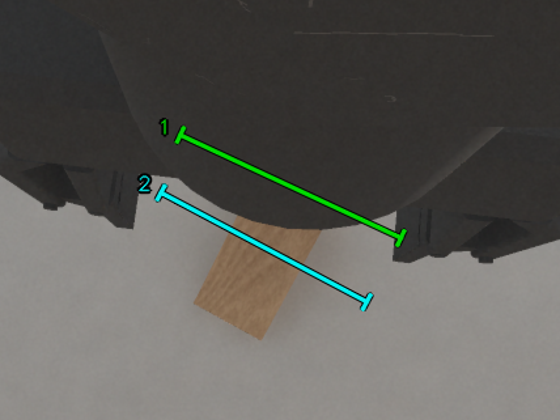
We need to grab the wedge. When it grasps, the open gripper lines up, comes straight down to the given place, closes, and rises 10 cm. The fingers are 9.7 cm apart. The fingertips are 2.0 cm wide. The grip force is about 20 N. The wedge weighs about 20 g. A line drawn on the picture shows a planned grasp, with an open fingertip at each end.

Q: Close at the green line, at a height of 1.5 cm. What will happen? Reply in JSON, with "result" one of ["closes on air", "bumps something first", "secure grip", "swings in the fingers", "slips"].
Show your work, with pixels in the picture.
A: Open fingertips: [180, 135] and [400, 237]
Way in: clear.
The fingers overlap it by 1.7 cm from their tips.
Width at the pads: 3.1 cm
Once gripped, the pads press on it head-on.
Weight: about 20 g
Center of mass: [272, 237], 1.9 cm horizontally from the middle of where it's gripped
The pads can hold that.
Answer: {"result": "secure grip"}
